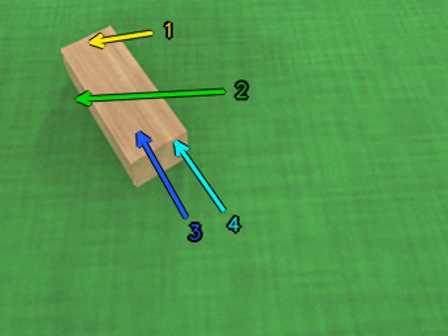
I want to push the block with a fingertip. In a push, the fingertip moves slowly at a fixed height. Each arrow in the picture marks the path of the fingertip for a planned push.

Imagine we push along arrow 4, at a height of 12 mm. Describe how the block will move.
It slides along with almost no turn.
